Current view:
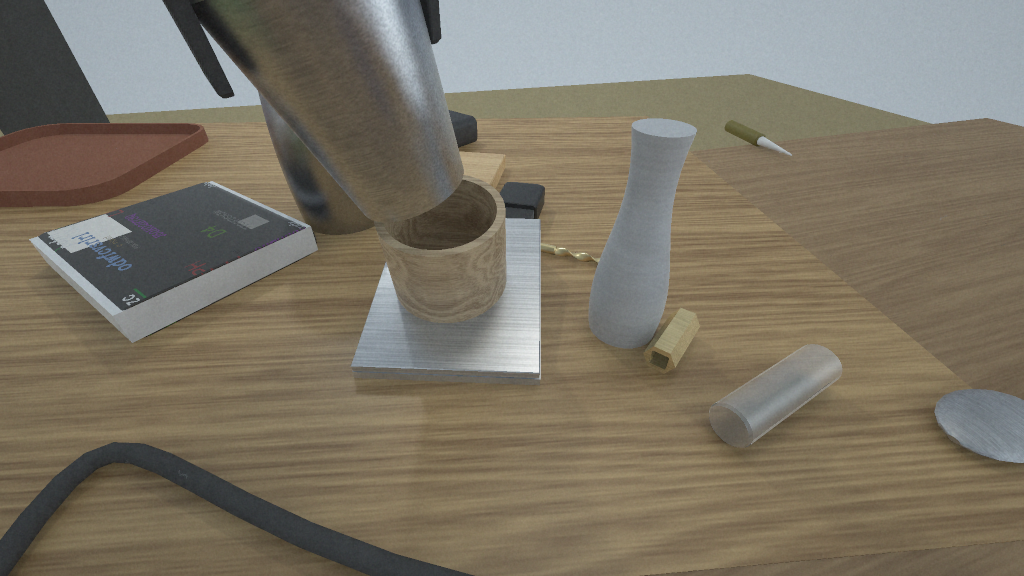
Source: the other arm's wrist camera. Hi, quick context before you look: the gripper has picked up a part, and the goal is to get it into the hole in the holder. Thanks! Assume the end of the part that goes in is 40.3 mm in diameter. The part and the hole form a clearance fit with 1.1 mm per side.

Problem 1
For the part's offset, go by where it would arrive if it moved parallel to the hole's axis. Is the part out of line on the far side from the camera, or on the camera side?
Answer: On the far side from the camera, 7.1 mm.
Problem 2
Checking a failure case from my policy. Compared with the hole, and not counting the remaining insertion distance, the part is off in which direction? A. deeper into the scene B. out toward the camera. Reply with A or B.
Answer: A
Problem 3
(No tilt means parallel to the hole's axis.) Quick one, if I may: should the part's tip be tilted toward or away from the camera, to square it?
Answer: Away
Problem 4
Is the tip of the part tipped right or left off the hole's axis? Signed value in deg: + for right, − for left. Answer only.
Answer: +14.6
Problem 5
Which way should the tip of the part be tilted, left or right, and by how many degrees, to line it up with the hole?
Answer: Left, 14.6 degrees
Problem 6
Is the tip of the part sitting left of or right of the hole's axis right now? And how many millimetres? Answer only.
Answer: 8.4 mm left
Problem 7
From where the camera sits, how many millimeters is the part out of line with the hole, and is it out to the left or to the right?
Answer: 8.4 mm, to the left
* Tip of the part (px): (412, 186)
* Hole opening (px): (440, 210)
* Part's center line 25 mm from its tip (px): (379, 123)
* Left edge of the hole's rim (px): (382, 219)
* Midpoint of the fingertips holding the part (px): (333, 60)
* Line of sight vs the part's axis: 63.0 deg
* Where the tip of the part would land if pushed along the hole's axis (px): (416, 202)
